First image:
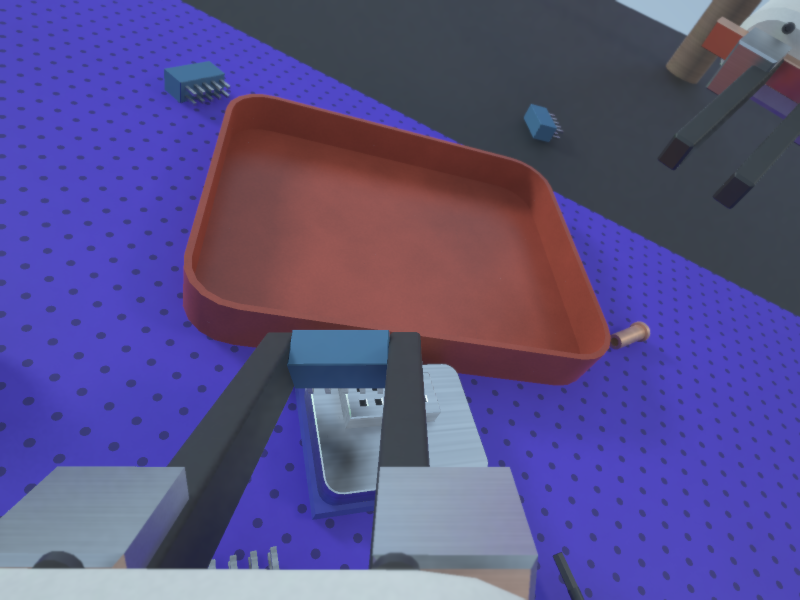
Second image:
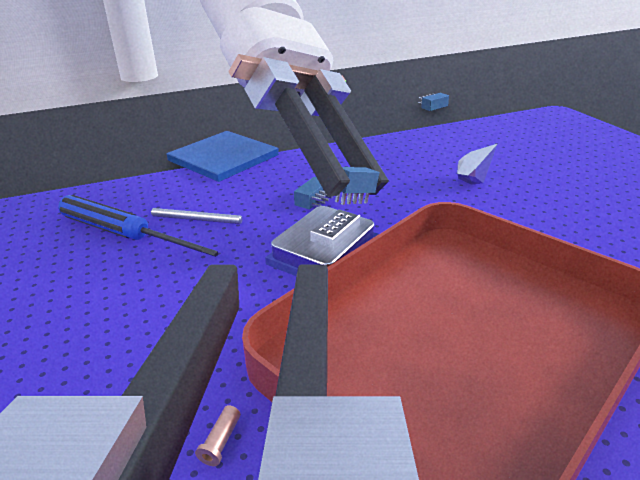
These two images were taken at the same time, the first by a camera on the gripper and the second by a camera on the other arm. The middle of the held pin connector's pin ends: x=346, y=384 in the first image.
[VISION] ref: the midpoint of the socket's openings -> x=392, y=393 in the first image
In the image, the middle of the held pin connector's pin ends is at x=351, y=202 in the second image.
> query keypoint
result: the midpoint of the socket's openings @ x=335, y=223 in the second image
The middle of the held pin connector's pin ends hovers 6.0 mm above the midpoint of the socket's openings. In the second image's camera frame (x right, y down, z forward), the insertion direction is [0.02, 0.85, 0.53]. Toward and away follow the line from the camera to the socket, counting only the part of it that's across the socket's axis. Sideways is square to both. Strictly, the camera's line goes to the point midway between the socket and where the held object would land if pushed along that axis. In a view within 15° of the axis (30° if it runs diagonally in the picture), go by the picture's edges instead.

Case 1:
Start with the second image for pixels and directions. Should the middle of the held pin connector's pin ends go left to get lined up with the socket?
yes
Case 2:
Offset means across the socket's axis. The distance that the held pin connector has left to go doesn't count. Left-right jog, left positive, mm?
9.2 mm
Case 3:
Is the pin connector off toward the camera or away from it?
away
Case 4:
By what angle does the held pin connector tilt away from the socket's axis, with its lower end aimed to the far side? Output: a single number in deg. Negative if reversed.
-16
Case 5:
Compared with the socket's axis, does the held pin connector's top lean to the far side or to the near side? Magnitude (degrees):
far side, 16°
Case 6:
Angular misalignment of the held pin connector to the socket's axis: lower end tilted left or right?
left
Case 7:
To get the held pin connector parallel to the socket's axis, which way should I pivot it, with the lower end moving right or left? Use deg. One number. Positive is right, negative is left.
11
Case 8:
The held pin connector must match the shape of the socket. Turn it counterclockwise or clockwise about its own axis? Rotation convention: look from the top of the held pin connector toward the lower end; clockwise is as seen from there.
counterclockwise
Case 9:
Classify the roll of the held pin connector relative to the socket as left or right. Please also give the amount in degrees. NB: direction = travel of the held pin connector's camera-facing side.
left, 14°
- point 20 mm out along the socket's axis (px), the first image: x=413, y=358
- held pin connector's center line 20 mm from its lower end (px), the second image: x=358, y=169
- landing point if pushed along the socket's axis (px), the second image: x=351, y=211
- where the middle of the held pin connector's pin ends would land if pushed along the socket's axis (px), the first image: x=341, y=394
